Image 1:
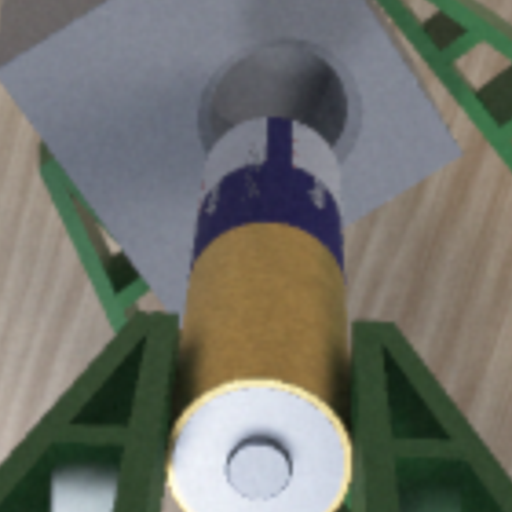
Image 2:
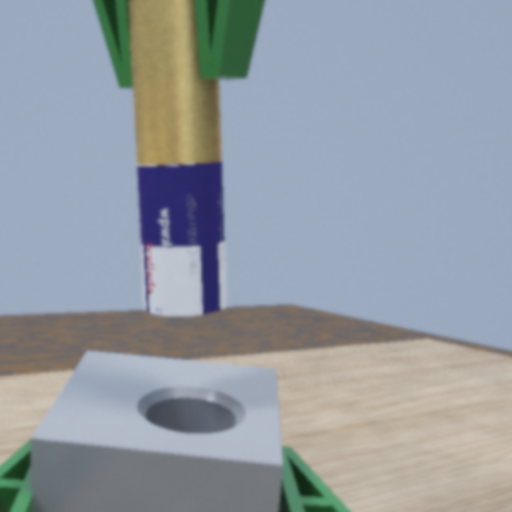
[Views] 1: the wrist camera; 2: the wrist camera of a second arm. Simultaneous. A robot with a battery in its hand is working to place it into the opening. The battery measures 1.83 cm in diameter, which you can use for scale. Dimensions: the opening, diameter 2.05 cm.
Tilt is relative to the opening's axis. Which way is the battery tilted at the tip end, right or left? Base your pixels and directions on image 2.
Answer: Right

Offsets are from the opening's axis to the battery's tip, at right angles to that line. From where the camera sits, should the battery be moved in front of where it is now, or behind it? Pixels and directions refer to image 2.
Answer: in front

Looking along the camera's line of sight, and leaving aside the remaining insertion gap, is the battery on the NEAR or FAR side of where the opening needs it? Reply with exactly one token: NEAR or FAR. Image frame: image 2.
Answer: FAR

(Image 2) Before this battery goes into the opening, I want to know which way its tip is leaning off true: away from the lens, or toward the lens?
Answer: Toward the lens

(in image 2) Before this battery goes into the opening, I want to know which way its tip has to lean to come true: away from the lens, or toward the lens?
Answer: Away from the lens

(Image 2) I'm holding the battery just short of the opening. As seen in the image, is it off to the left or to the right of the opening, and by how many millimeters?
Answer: To the left, 3 mm
